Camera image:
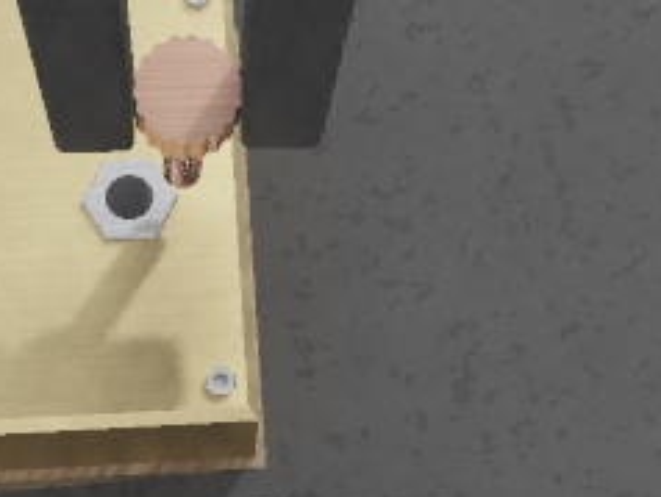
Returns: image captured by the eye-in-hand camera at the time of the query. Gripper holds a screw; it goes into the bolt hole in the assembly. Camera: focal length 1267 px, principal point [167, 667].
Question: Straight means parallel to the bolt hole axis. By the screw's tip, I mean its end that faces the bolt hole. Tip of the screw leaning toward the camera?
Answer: No
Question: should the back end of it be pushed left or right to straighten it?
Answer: left
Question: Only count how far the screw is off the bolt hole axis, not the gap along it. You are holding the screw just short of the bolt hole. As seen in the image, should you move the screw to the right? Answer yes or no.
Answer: No
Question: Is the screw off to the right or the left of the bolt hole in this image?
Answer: The right
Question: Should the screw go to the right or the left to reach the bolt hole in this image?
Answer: The left
